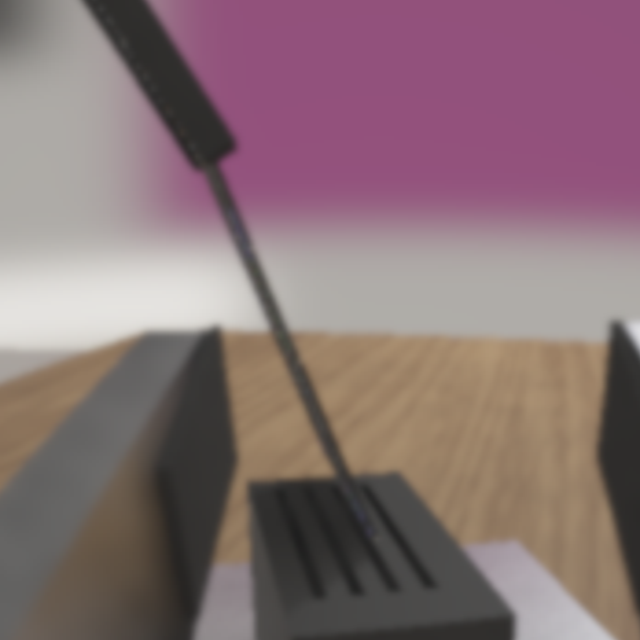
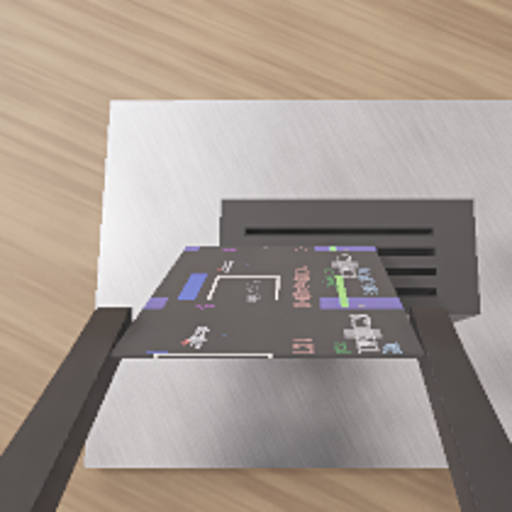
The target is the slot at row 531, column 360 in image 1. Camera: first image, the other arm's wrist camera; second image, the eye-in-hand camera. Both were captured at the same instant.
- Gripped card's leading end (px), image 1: [348, 492]
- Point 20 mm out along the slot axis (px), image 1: [360, 424]
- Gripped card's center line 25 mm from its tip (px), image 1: [299, 378]
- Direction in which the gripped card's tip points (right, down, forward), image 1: [0.36, 0.87, 0.33]
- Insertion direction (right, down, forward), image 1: [0.00, 0.96, 0.26]
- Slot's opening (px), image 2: [339, 251]
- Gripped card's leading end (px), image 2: [280, 247]
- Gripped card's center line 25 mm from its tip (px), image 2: [277, 268]
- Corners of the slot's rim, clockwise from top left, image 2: [244, 247], [434, 247], [434, 255], [244, 255]
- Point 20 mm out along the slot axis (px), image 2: [342, 239]
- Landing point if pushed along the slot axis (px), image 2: [280, 248]
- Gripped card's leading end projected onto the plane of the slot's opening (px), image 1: [348, 501]

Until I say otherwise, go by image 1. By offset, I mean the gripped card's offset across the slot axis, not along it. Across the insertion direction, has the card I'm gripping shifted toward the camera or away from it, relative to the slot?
It has shifted away from the camera.

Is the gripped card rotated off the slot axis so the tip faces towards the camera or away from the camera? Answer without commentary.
Away

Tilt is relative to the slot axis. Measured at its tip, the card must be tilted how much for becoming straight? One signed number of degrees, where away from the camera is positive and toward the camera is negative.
-5°

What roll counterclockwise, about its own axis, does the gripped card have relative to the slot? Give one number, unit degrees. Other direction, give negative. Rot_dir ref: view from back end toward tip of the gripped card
0

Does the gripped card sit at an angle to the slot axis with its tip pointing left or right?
Right

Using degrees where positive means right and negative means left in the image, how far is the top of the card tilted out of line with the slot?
-21°

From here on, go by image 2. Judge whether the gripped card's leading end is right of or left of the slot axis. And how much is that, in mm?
17 mm left

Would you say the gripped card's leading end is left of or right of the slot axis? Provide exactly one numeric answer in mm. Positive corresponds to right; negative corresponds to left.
-17

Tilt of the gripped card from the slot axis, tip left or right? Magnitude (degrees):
0 degrees

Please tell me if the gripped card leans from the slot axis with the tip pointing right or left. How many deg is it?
0 degrees
